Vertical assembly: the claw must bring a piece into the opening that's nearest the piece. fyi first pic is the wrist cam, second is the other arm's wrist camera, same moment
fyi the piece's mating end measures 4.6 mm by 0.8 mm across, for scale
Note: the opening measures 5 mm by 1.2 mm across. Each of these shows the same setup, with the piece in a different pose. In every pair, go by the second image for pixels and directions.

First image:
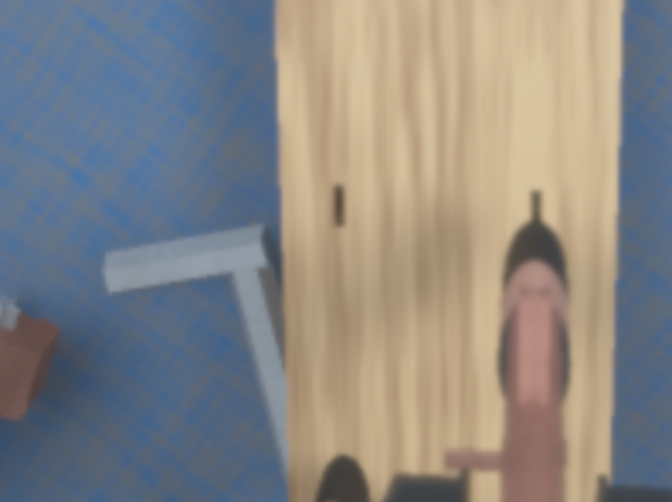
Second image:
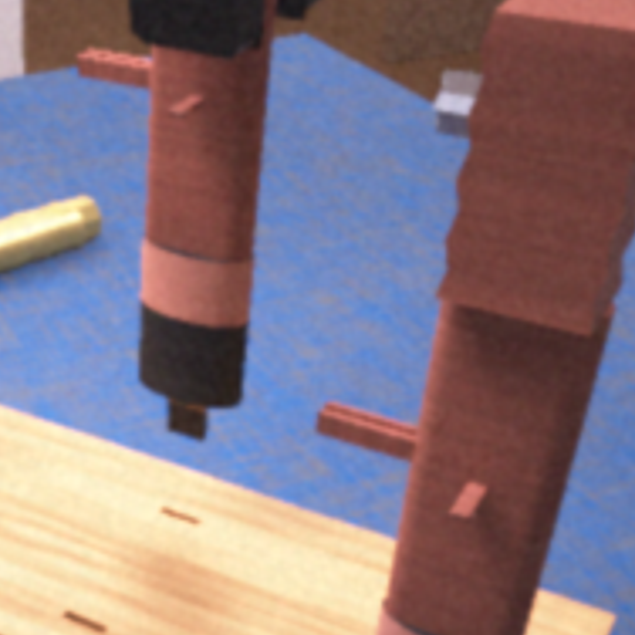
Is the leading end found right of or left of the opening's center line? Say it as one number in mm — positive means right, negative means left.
0.0
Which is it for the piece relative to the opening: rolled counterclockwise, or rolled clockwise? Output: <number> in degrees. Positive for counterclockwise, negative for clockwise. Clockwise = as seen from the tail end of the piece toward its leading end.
0
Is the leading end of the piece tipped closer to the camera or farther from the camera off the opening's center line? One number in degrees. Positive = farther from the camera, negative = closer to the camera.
0
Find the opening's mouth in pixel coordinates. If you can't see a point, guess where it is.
(181, 516)
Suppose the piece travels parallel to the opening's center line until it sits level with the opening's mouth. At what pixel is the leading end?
(181, 516)

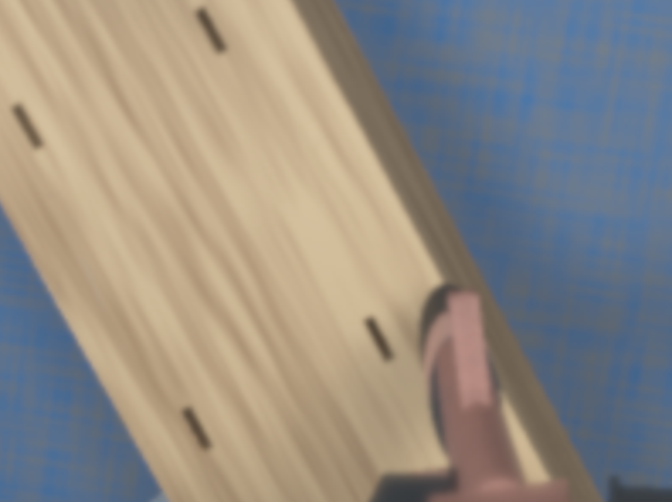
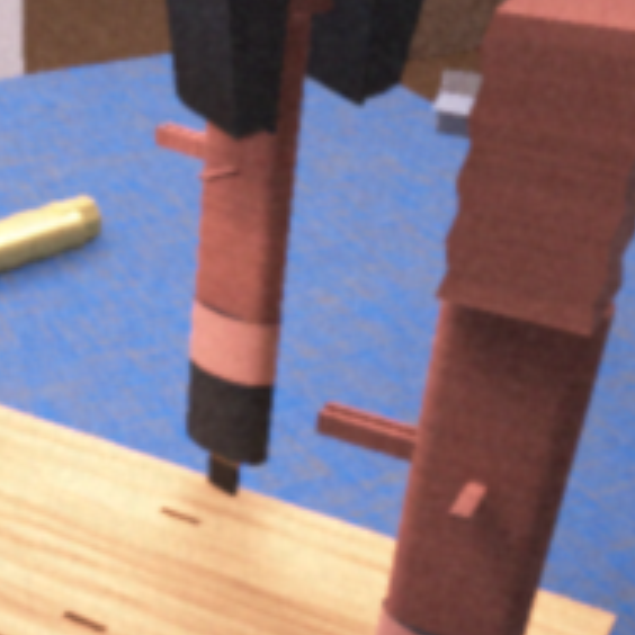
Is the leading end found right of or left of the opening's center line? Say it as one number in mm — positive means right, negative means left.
4.5
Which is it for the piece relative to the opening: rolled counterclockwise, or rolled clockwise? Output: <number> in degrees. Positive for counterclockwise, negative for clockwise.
-21
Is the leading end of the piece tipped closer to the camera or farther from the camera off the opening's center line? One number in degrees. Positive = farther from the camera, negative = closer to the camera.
-7
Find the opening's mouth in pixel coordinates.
(181, 516)
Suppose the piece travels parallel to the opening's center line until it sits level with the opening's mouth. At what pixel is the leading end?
(221, 491)

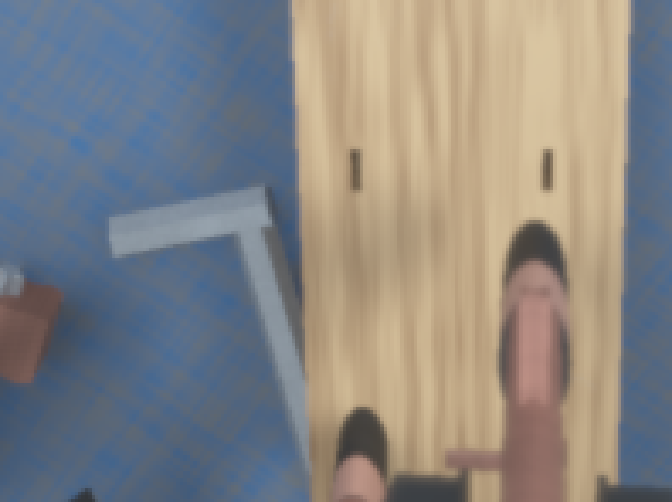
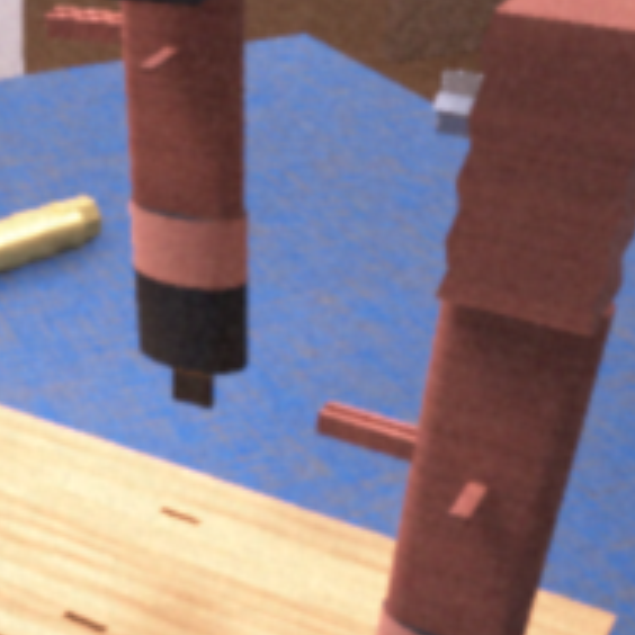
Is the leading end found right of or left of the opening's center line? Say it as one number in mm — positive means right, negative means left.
0.6
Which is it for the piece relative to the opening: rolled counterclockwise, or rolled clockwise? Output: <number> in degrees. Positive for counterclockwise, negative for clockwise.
0
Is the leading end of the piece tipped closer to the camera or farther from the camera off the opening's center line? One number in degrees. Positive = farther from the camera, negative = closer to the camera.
2
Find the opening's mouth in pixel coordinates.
(181, 516)
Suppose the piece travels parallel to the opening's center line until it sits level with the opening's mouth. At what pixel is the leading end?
(184, 531)

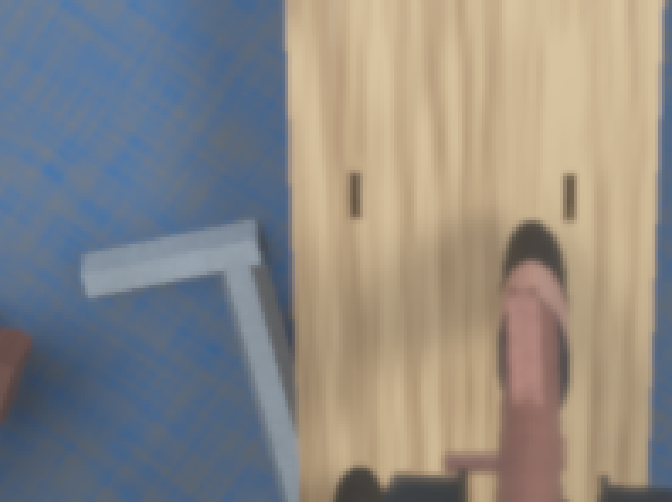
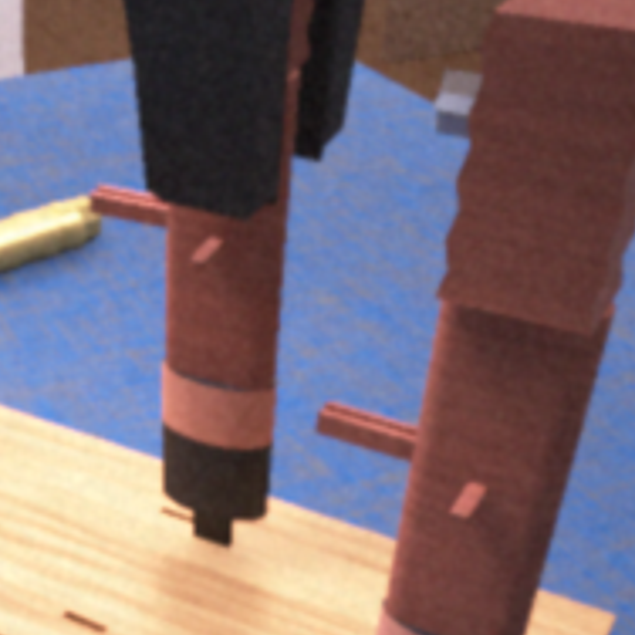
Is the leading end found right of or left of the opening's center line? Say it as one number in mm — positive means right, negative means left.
3.7
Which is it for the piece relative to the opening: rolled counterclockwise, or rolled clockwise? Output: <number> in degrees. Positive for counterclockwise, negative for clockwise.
3
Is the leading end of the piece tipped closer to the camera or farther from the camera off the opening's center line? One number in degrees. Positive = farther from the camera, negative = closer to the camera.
3
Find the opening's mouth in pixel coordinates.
(181, 516)
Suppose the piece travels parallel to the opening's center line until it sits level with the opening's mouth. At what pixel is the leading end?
(211, 547)

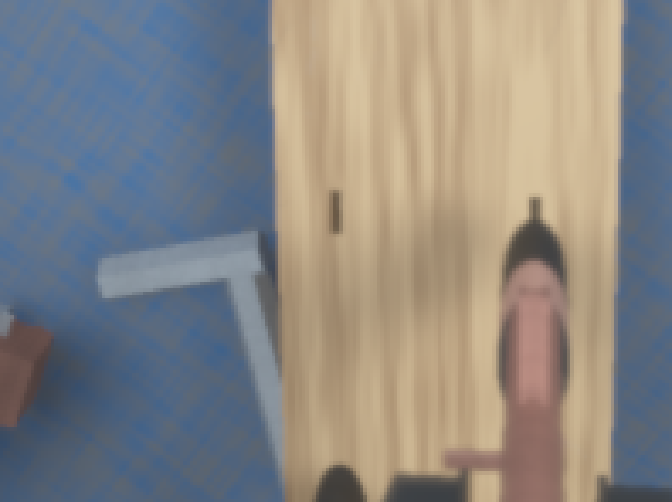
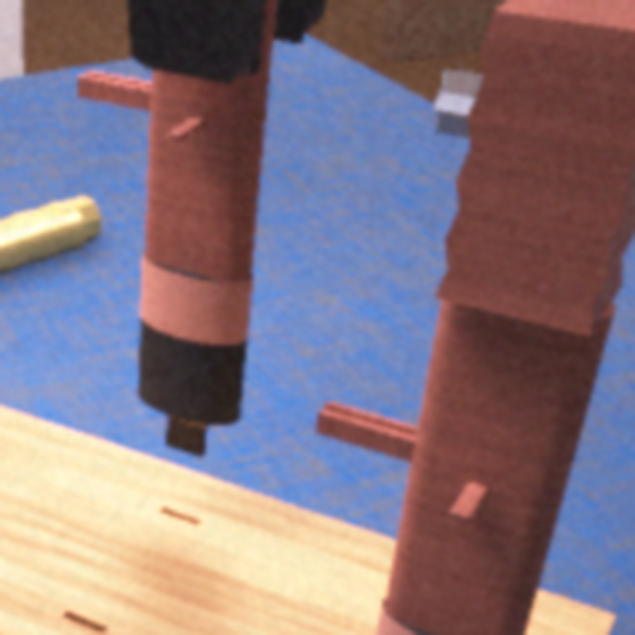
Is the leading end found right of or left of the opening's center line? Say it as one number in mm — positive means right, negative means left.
0.0
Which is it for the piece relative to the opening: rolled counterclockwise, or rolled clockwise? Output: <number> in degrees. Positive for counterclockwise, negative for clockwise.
0
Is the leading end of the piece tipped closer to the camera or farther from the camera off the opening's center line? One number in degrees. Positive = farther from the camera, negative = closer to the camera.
0
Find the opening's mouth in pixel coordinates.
(181, 516)
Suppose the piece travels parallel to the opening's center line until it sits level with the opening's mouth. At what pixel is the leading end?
(181, 516)

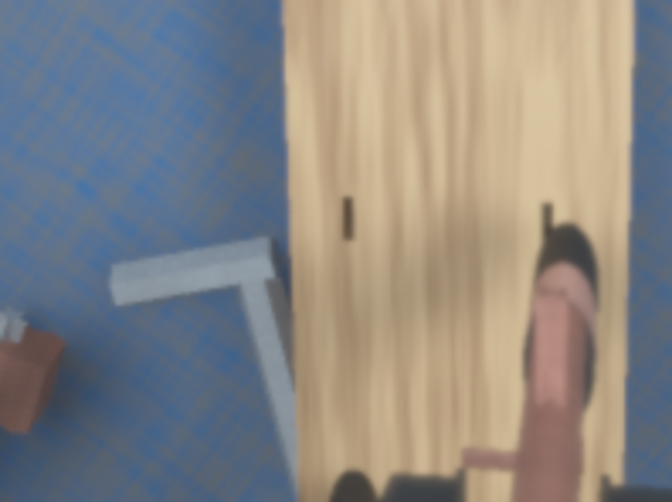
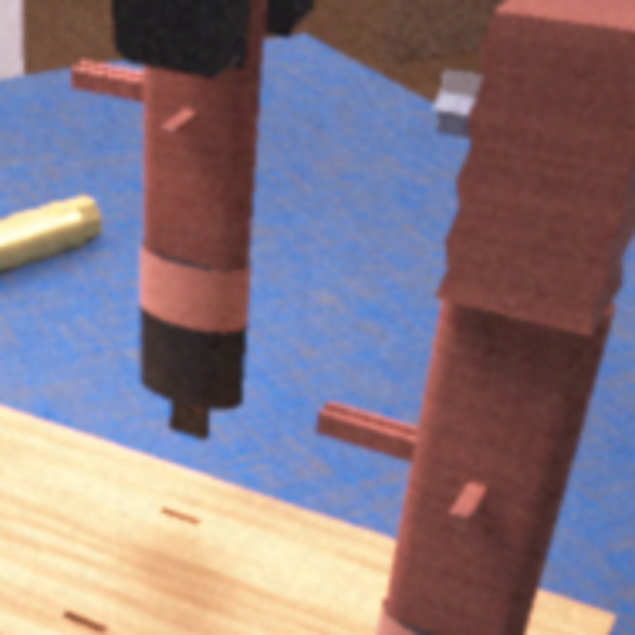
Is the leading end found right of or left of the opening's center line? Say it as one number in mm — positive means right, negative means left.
0.3
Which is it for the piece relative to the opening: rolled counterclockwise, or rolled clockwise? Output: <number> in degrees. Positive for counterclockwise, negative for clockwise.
0
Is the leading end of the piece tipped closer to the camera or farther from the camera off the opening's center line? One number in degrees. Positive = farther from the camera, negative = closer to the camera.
3
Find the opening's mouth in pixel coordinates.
(181, 516)
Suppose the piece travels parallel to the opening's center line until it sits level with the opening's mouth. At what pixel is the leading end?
(184, 504)
